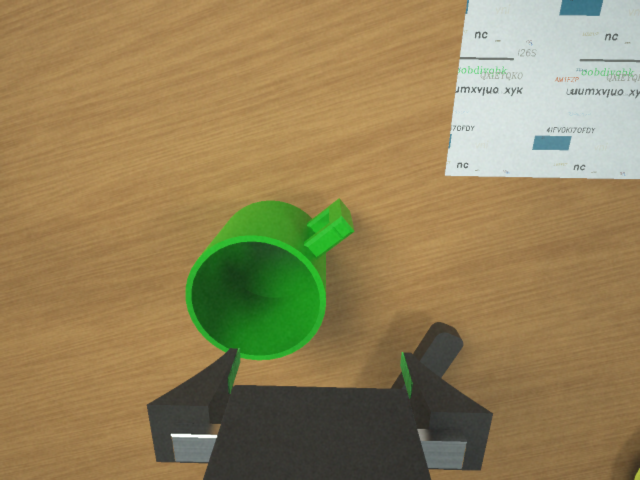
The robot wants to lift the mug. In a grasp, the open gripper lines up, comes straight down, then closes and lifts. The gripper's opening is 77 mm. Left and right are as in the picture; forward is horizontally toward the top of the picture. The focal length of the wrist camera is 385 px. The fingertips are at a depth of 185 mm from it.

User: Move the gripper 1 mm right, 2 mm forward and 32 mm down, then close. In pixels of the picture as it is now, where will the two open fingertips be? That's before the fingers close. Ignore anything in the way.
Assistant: (253, 315) and (391, 319)

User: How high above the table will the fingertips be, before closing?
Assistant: 85 mm

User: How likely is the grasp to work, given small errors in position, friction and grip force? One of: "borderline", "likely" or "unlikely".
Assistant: unlikely
